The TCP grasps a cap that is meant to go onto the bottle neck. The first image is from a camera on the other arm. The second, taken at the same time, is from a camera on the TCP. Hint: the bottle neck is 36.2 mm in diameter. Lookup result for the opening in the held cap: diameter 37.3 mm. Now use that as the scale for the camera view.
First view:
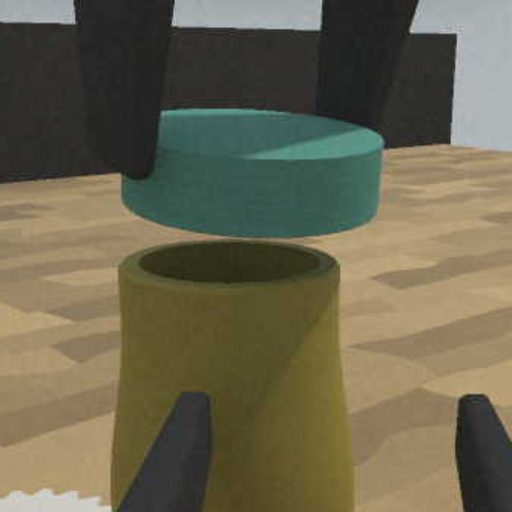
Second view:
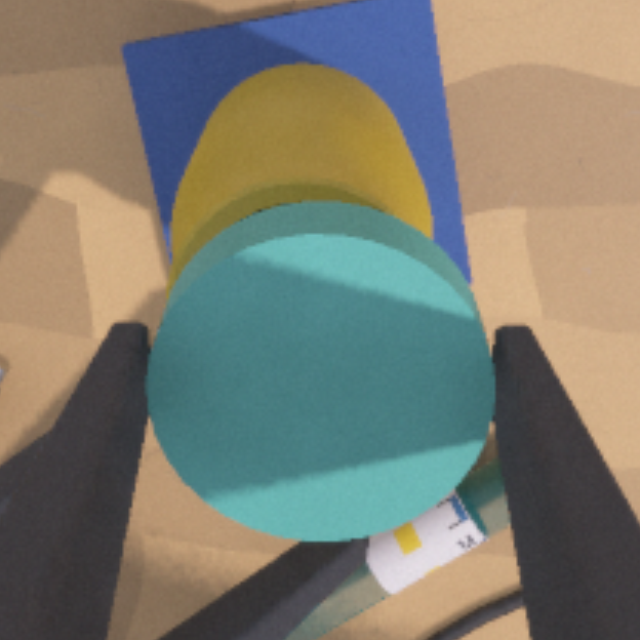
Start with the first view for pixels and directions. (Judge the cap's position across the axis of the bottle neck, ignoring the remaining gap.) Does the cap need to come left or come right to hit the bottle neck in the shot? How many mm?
Left, 3.5 mm

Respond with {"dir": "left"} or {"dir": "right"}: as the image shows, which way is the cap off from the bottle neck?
{"dir": "right"}

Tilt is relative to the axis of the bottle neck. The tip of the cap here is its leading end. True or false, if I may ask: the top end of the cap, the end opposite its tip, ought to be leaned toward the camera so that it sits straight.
False

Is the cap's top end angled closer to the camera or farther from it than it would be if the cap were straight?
It's angled closer to the camera.

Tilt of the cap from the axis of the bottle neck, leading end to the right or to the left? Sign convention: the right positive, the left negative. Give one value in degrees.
-2

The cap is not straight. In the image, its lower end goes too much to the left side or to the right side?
left
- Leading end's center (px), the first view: [251, 202]
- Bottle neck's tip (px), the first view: [230, 260]
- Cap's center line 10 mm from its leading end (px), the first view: [253, 139]
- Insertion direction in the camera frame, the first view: [-0.02, 0.94, 0.33]
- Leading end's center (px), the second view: [321, 353]
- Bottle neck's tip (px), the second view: [300, 310]
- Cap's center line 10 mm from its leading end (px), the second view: [320, 392]
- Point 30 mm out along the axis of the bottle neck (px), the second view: [299, 402]
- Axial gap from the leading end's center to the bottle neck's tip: 9.6 mm
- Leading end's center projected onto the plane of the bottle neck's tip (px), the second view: [320, 327]
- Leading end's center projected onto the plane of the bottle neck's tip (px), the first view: [251, 261]
